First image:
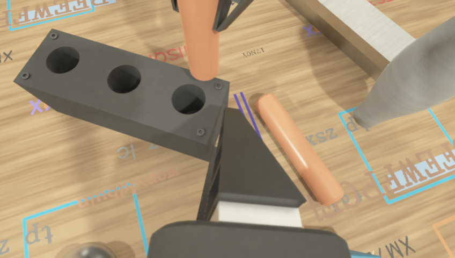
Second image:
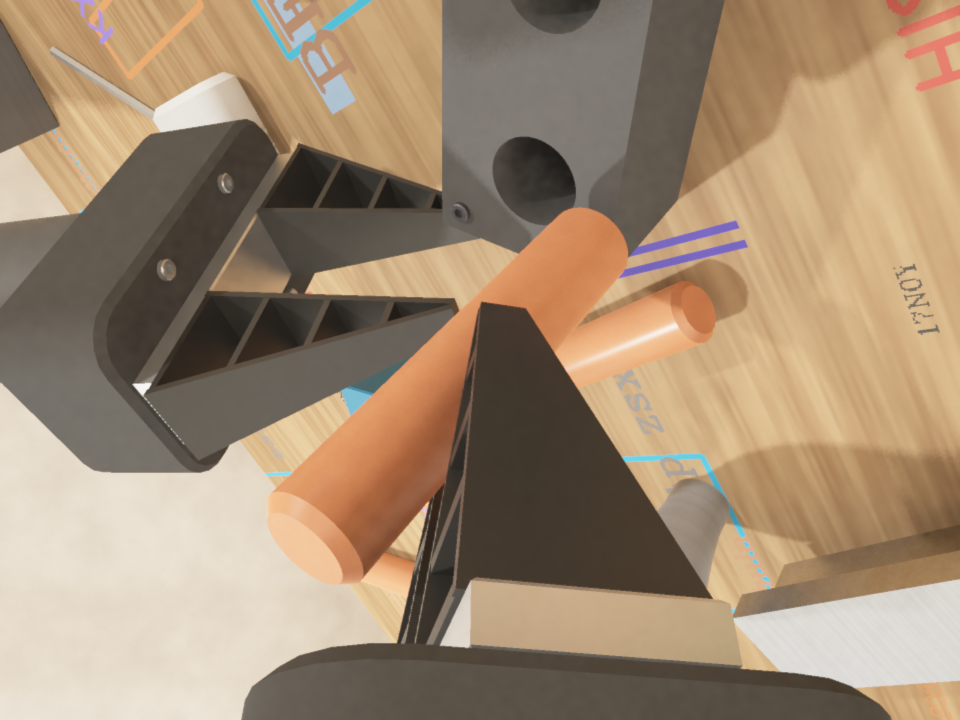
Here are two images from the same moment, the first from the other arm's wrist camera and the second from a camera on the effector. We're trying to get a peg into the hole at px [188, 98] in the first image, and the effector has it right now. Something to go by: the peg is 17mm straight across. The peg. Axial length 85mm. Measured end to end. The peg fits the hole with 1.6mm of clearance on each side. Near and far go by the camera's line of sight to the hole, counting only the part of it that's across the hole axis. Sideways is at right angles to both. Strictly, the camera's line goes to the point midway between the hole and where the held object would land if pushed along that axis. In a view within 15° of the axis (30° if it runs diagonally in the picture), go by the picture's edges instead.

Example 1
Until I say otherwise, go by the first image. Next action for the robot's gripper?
Move the peg 11.9 mm left and 13.9 mm closer to the camera. Then guide it straight in.

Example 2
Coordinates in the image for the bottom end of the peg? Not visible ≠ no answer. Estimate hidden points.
[204, 70]

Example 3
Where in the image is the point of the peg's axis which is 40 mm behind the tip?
[200, 16]

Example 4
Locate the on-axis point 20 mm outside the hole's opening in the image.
[184, 80]

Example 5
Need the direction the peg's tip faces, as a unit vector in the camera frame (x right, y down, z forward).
[-0.03, 0.35, 0.94]

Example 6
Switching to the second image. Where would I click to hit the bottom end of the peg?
[593, 241]

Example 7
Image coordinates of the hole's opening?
[533, 182]

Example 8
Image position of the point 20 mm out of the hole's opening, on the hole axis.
[481, 227]

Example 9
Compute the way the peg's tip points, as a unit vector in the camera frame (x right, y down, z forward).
[0.54, -0.57, 0.62]

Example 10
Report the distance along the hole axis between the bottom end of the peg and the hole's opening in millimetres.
6.5 mm

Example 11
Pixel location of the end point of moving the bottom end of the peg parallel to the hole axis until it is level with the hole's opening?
[607, 226]

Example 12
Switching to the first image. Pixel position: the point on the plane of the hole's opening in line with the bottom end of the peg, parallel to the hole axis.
[205, 76]
